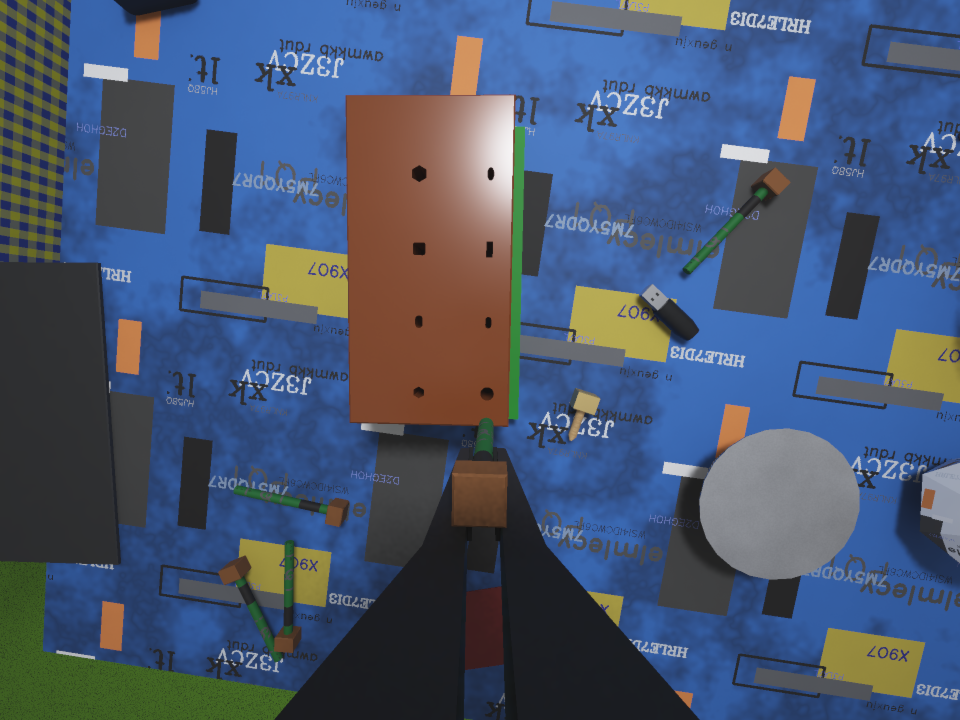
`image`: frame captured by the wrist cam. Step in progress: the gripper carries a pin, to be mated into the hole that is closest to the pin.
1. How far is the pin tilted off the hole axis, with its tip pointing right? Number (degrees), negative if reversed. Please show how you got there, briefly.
Tip at [486, 424]
50 mm back along its center line: [481, 475]
If it were straight, that would be at [481, 476]
The difference has a component of 0.0 px left
At about 4.33 px/mm, that's 0.0 / 4.33 = 0.0 mm
Its tail end leans asin(0.0 / 50) = 0° that way
Final answer: 0
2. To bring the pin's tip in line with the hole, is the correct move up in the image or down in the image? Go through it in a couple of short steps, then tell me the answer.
Tip at [486, 424], hole at [487, 393]
Gap along the axis ≈ 36.2 mm
Pushed straight in, it lands at [488, 404]
Its miss has a component of 10.6 px down in the image
Scale that way ≈ 2.3 px/mm
Offset = 10.6 / 2.3 = 4.6 mm
Final answer: Up
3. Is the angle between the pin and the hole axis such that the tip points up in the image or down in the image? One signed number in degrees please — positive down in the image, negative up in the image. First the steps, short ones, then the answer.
Tip at [486, 424]
50 mm back along its center line: [481, 475]
If it were straight, that would be at [481, 476]
The difference has a component of 0.8 px up in the image
At about 4.21 px/mm, that's 0.8 / 4.21 = 0.2 mm
Its tail end leans asin(0.2 / 50) = 0° that way
Final answer: 0
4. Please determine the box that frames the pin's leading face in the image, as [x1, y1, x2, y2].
[479, 417, 493, 431]
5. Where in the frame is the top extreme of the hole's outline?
[487, 387]
